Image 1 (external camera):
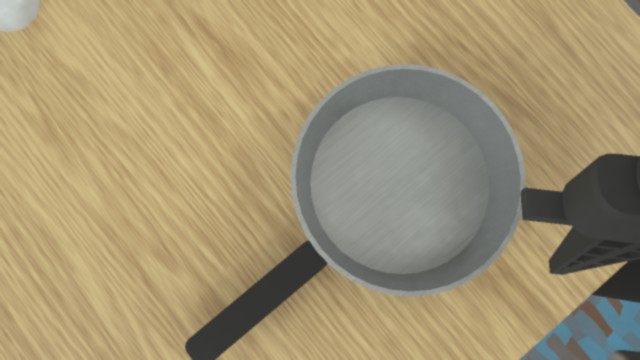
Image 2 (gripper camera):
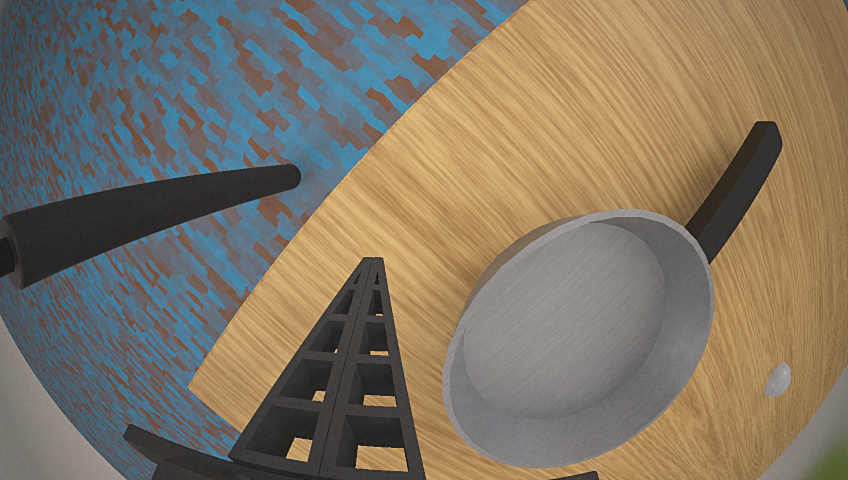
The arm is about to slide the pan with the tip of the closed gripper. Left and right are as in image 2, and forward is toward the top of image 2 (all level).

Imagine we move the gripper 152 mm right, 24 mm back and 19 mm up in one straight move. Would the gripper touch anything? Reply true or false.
true

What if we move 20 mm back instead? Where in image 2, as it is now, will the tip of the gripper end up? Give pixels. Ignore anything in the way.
(376, 306)
